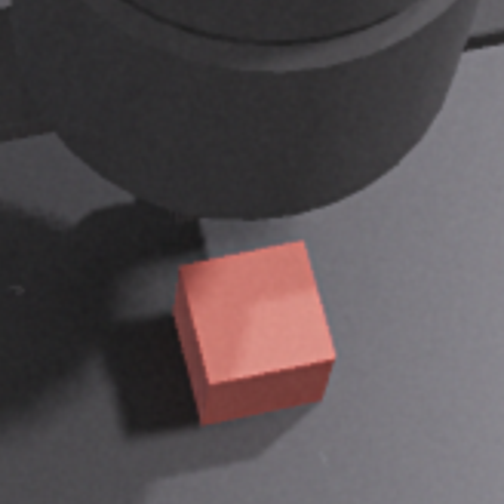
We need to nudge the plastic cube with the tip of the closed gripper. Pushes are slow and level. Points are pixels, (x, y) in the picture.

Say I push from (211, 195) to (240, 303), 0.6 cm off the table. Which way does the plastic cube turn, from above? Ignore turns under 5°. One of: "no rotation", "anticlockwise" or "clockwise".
no rotation
